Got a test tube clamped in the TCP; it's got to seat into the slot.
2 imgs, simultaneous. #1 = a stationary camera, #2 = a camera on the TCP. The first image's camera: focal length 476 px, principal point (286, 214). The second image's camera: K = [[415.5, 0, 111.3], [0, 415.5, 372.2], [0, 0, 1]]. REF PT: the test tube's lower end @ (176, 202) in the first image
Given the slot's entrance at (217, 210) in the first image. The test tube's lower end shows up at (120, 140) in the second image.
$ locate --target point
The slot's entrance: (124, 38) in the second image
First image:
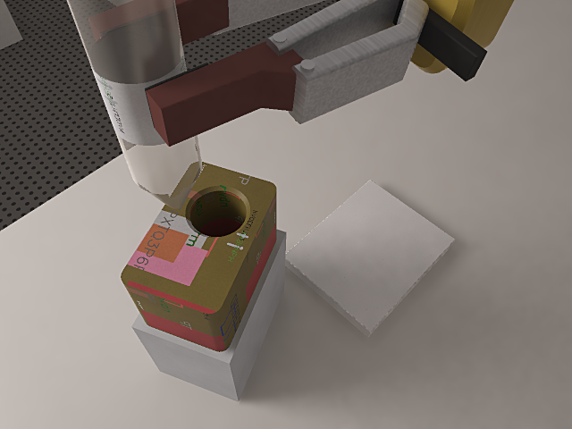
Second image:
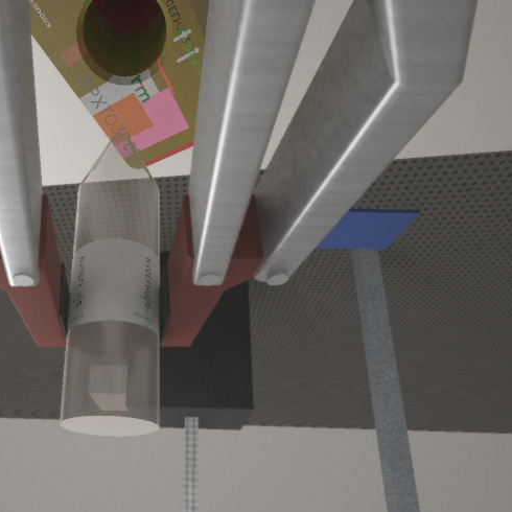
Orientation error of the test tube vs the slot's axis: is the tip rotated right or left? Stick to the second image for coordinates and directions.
left
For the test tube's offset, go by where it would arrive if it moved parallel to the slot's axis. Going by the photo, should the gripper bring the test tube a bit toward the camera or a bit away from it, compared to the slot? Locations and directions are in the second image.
A bit toward the camera, 20 mm.
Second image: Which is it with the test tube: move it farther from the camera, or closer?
Move it closer to the camera, 20 mm.
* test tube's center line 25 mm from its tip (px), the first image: (166, 167)
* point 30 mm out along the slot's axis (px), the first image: (211, 173)
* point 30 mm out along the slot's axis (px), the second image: (118, 101)
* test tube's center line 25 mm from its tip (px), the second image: (118, 194)
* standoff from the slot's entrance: 0.024 m
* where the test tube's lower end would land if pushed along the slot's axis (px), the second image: (124, 94)
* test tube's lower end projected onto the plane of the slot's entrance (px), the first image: (184, 231)
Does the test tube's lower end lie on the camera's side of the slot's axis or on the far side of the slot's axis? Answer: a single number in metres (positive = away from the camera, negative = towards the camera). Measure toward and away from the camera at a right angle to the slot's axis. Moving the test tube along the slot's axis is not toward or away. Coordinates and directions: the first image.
-0.008
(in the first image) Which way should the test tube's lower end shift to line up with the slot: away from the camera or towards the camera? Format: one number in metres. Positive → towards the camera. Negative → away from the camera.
-0.008
